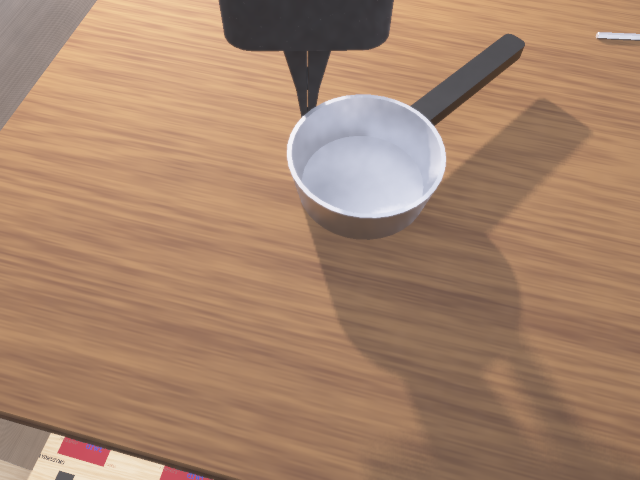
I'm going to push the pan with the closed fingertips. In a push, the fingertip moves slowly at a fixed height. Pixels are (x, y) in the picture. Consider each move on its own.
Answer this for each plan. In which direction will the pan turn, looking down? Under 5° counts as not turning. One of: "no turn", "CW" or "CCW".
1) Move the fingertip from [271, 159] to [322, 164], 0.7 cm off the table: no turn
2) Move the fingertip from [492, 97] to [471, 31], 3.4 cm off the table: CCW
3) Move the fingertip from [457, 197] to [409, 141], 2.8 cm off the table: CCW
